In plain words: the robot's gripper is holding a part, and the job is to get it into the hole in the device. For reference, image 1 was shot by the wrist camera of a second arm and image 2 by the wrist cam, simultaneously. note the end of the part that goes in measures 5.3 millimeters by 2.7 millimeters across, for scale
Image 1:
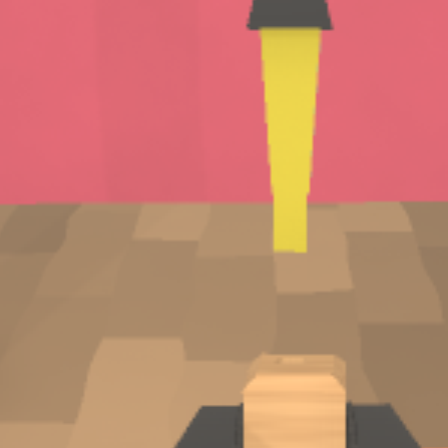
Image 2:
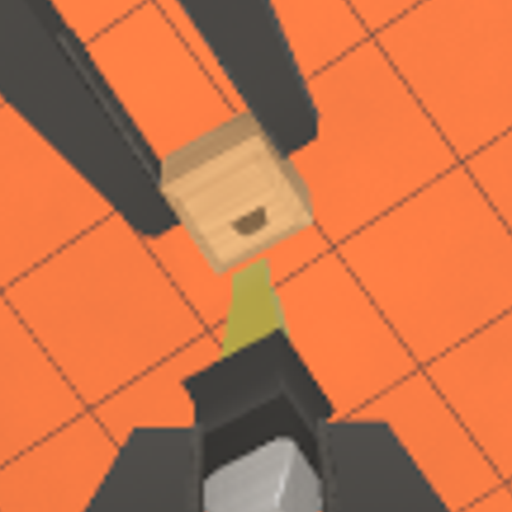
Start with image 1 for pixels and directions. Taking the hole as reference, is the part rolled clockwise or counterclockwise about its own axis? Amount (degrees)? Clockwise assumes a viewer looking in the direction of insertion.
Hard to tell from this view: somewhere between 6° clockwise and 26° counterclockwise. A closer look or another angle would help.
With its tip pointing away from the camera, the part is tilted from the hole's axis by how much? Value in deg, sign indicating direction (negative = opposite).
-1
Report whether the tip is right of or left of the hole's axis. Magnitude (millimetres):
Left, 0.1 mm
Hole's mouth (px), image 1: [292, 359]
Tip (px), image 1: [290, 250]
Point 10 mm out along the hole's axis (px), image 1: [291, 301]
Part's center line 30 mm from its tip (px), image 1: [290, 66]
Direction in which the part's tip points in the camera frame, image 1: [0.00, 0.99, 0.13]
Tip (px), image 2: [254, 273]
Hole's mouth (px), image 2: [251, 223]
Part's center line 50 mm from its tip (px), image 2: [260, 454]
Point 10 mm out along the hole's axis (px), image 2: [252, 249]
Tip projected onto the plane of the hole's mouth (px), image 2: [252, 223]
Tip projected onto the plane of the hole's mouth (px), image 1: [291, 359]
